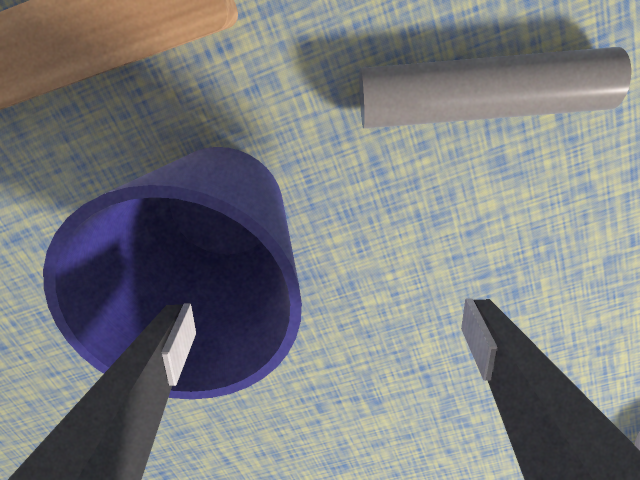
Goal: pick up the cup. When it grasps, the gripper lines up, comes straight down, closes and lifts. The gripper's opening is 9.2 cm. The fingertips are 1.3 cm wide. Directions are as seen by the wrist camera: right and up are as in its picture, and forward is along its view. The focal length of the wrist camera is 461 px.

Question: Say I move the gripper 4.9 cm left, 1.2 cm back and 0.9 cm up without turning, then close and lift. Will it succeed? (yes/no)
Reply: yes

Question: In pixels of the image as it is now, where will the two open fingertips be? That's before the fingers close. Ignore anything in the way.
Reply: (30, 296) and (319, 291)
